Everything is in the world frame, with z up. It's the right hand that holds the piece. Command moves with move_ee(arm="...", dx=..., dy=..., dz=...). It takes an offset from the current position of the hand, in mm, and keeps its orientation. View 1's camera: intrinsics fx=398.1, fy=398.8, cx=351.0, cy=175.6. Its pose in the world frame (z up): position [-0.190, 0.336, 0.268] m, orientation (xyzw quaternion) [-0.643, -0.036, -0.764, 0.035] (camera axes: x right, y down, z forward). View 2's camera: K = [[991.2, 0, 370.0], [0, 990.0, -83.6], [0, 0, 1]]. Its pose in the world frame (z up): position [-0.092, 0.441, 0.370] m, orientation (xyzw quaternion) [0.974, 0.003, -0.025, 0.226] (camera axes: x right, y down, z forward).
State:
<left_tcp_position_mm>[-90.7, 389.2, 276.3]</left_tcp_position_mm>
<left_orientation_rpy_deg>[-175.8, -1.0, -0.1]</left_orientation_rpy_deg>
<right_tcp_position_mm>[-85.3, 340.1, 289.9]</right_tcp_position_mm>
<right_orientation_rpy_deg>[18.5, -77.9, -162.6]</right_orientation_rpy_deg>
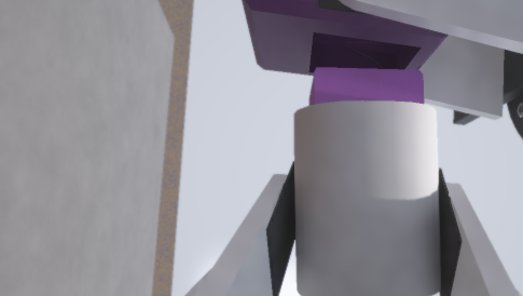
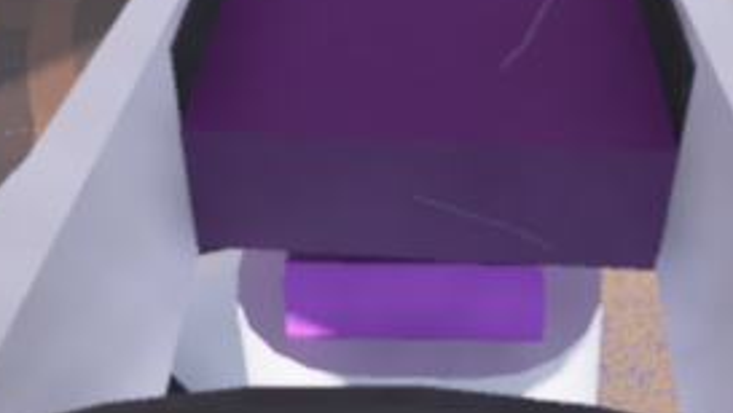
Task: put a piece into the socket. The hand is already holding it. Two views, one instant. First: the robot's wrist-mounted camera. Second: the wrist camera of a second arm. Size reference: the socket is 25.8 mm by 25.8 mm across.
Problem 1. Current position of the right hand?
[-85.3, 340.1, 289.9]
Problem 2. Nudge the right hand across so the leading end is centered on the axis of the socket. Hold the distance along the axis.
move_ee(arm="right", dx=2.9, dy=0.0, dz=-0.2)
